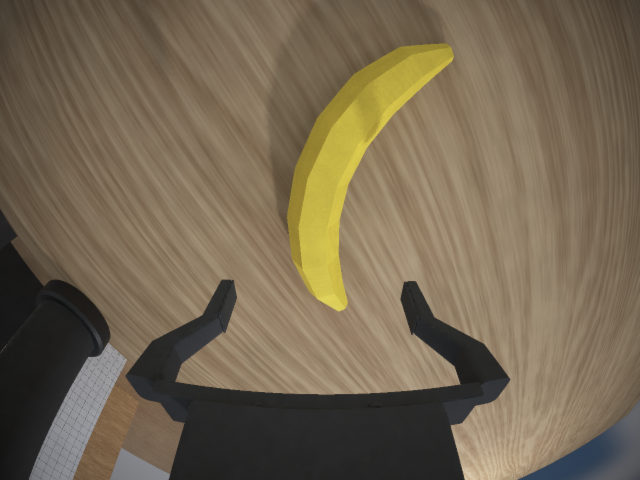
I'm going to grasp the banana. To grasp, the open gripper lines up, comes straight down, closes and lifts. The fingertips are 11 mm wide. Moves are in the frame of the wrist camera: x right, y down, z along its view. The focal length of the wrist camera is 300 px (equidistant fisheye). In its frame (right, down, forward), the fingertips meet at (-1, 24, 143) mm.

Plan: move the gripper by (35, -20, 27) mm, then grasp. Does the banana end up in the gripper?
No

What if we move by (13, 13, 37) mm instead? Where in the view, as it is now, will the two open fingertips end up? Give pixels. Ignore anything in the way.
(272, 301) and (405, 301)

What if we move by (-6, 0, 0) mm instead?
(223, 288) and (389, 290)

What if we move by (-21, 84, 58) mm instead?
(236, 384) and (346, 389)

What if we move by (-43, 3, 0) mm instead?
(160, 291) and (314, 298)
